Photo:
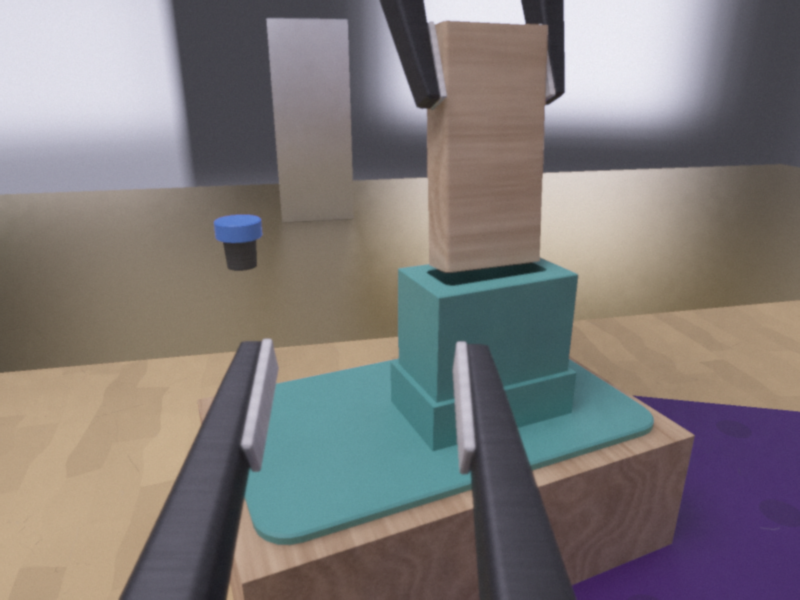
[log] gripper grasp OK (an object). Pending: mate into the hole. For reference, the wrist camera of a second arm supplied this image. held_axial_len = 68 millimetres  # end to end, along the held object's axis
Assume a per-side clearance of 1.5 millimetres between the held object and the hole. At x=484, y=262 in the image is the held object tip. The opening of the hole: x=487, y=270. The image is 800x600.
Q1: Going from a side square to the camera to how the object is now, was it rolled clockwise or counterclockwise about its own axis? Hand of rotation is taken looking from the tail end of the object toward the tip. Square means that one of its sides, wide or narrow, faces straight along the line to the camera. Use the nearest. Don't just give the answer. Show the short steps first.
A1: Across its tip, its midline runs from x=436, y=268 to x=529, y=257
Square to the camera, that would run from x=431, y=262 to x=539, y=262
So it's rolled about 31° counterclockwise
Answer: counterclockwise
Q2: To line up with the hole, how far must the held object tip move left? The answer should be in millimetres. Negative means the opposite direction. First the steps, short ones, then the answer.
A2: Tip at x=484, y=262, hole at x=487, y=270
Gap along the axis ≈ 2.2 mm
Pushed straight in, it lands at x=484, y=269
Its miss has a component of 2.8 px left
Scale that way ≈ 3.21 px/mm
Offset = 2.8 / 3.21 = 0.9 mm
Answer: -0.9
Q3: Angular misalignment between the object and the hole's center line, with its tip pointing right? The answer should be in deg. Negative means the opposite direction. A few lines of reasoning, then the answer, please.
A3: Tip at x=484, y=262
50 mm back along its center line: x=486, y=94
If it were straight, that would be at x=493, y=94
The difference has a component of 7.3 px left
At about 3.51 px/mm, that's 7.3 / 3.51 = 2.1 mm
Its tail end leans asin(2.1 / 50) = 2° that way, so its tip points right
Answer: 2
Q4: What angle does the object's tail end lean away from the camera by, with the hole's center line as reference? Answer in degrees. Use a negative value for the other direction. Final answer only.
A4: 6
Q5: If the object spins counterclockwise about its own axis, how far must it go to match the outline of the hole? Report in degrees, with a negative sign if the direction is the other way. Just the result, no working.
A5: 1
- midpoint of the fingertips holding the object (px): x=493, y=102
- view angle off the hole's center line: 72 degrees
